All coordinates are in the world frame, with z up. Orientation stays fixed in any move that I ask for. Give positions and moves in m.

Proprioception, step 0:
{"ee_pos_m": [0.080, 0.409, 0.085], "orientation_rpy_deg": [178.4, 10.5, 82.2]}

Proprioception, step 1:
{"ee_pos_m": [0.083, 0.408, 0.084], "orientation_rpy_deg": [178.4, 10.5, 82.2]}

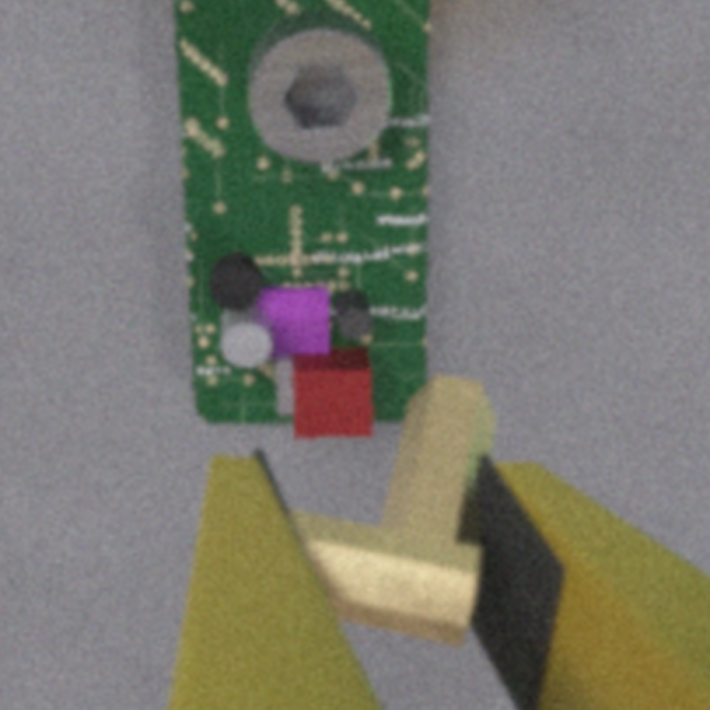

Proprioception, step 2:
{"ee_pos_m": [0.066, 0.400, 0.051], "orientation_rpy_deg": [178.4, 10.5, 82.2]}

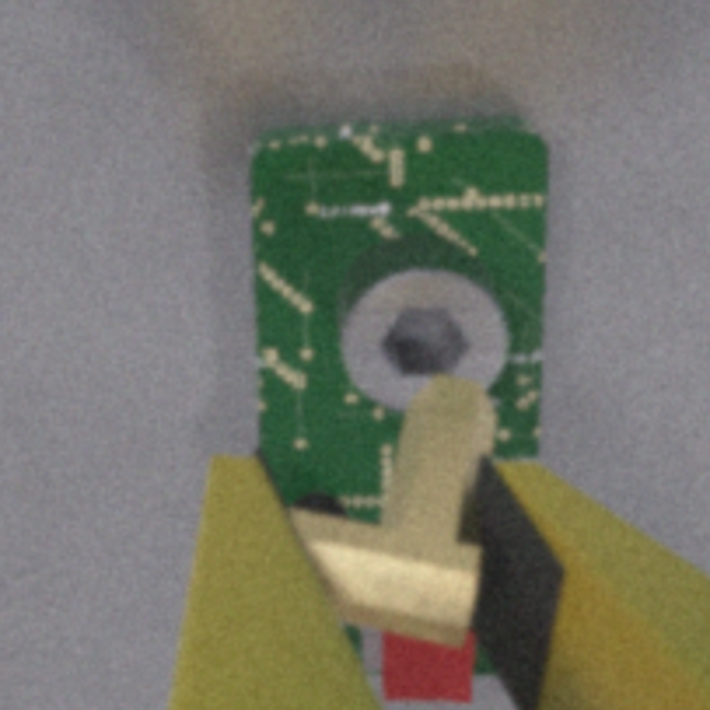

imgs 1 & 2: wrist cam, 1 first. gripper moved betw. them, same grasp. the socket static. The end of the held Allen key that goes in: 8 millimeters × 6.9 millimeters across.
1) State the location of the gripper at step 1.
[0.083, 0.408, 0.084]
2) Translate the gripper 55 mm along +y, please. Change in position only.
[0.000, 0.055, 0.000]
